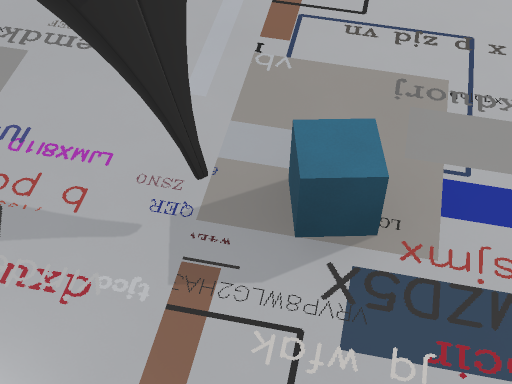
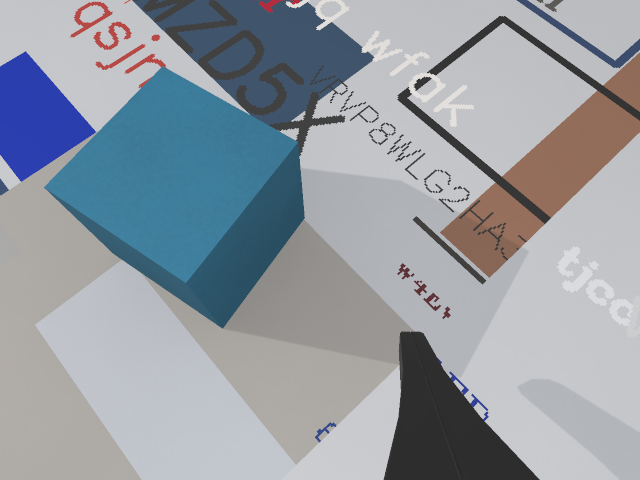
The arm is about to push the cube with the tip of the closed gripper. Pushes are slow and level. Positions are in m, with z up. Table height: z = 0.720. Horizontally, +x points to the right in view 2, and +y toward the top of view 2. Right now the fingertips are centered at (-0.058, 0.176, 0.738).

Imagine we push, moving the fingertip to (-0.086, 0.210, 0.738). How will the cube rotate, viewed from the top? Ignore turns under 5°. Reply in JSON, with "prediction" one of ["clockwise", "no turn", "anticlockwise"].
{"prediction": "anticlockwise"}

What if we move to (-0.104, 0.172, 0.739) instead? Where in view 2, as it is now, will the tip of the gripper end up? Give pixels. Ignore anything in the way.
(170, 359)
